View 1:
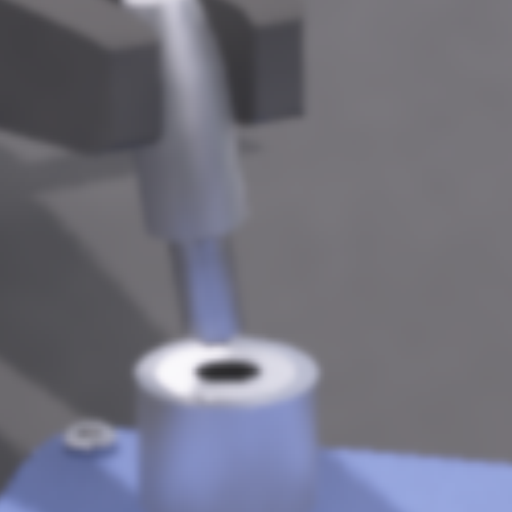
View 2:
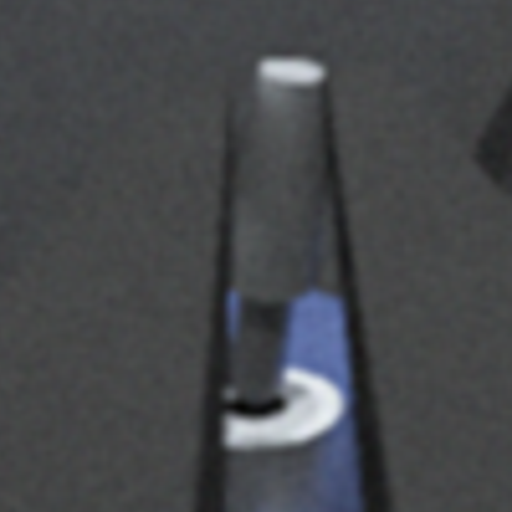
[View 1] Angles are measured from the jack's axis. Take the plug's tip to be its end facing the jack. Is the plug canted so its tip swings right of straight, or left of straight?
Right

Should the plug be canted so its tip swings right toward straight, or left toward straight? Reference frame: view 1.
Left

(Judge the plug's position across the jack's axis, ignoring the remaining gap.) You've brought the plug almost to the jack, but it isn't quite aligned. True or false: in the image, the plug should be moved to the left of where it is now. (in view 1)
False

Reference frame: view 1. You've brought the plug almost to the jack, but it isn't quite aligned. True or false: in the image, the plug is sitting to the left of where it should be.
True

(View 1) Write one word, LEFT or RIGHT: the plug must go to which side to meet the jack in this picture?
RIGHT

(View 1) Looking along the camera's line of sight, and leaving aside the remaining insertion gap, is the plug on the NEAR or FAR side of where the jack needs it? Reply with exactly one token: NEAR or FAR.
FAR

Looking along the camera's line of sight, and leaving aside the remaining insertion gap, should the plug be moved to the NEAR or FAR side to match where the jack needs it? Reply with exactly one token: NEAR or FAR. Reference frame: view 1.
NEAR

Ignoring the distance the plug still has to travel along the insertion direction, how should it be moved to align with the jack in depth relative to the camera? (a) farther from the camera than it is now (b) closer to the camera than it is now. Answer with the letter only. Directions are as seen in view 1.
b
